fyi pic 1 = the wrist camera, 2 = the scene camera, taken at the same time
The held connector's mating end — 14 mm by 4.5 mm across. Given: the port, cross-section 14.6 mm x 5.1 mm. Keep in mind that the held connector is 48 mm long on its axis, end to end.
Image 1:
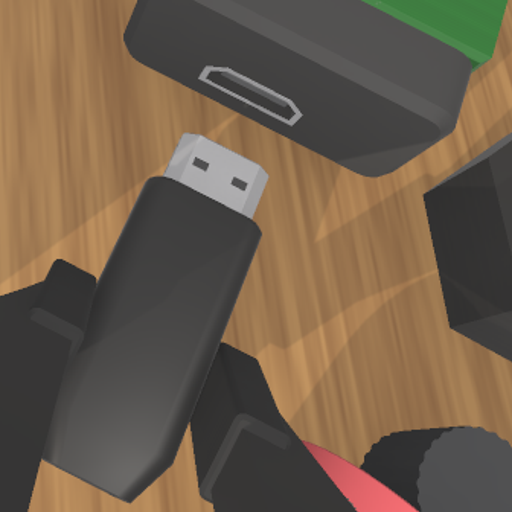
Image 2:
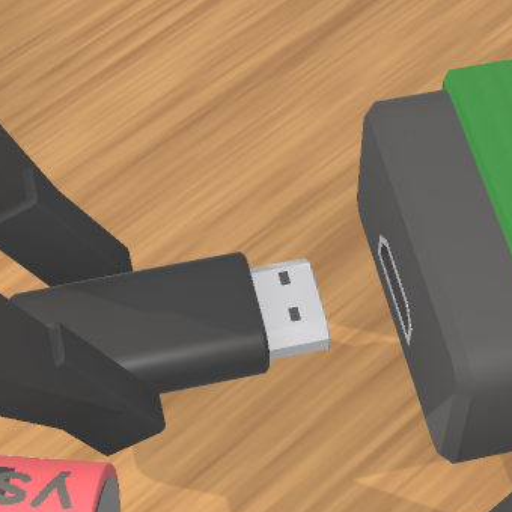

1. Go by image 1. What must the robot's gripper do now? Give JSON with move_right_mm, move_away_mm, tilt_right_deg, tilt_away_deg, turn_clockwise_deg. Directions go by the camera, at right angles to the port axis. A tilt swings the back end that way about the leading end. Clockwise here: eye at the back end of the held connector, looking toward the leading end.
{"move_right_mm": 0.0, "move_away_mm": 0.2, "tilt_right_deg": 0, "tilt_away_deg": 0, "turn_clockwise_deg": 0}
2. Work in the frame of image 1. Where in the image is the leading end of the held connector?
[226, 154]
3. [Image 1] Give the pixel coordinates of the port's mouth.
[252, 93]
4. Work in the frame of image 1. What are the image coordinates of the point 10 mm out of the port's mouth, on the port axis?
[228, 147]
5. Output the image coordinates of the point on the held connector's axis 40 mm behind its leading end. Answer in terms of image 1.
[111, 419]
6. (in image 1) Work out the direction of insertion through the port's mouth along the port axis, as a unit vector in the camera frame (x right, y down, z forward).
[0.41, -0.79, 0.46]
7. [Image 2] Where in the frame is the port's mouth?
[395, 284]
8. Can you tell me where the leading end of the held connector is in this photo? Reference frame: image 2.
[318, 298]
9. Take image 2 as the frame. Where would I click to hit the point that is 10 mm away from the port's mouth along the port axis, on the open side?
[327, 297]
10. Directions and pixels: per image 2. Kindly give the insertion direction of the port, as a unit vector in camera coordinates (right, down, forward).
[0.98, -0.18, 0.12]
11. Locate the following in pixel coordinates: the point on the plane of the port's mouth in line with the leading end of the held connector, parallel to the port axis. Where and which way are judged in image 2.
[395, 284]
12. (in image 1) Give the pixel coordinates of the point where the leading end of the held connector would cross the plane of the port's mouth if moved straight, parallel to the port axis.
[252, 92]
